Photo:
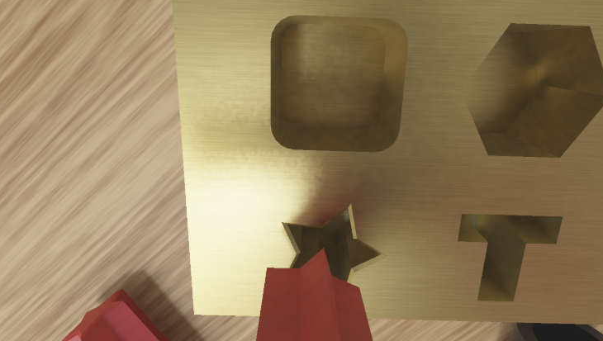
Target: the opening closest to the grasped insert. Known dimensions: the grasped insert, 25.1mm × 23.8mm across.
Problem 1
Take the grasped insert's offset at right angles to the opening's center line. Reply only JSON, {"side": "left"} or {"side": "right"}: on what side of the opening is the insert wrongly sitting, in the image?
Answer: {"side": "left"}

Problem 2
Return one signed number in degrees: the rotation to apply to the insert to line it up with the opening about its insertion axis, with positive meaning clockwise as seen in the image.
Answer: 4

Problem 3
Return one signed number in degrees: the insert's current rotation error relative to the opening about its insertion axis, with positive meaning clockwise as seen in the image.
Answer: -4

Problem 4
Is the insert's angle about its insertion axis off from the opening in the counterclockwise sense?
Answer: Yes.

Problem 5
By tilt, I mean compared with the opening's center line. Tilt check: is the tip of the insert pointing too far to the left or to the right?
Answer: left

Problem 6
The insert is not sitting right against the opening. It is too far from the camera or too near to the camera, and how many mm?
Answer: Too far from the camera, by 3.2 mm.

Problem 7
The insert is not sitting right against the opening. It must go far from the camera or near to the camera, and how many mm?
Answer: Near to the camera, by 3.2 mm.

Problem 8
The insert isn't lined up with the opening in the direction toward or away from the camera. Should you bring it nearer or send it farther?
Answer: Nearer
